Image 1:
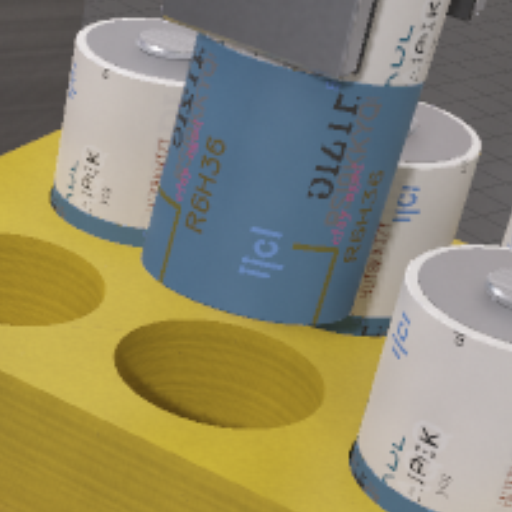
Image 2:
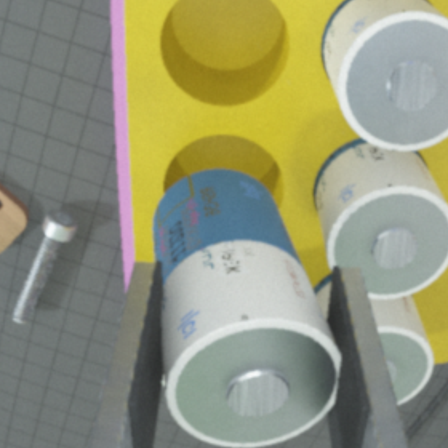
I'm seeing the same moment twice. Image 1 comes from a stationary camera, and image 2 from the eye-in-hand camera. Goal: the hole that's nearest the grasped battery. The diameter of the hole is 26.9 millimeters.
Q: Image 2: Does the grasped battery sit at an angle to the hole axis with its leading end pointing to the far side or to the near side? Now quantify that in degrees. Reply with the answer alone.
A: 1° to the far side
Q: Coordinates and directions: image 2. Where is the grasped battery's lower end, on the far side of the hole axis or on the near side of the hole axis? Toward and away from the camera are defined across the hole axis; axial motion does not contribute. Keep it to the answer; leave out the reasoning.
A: far side
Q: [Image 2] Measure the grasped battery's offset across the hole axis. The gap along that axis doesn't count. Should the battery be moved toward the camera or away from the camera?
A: toward the camera
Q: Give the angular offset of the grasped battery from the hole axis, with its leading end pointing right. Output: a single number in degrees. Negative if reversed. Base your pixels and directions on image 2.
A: -9
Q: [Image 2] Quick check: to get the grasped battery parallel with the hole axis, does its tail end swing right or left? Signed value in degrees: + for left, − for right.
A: 9
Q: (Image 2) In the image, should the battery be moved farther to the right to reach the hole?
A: Yes
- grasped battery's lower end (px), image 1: (245,283)
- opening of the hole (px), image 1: (219,371)
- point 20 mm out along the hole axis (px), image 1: (252,228)
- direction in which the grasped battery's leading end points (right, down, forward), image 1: [-0.18, 0.87, 0.46]
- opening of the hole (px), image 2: (223,189)
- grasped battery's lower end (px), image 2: (215,225)
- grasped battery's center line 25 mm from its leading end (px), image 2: (232,294)
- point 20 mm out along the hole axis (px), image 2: (221,236)
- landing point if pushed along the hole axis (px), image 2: (217,194)
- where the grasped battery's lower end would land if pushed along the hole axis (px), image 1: (222,379)
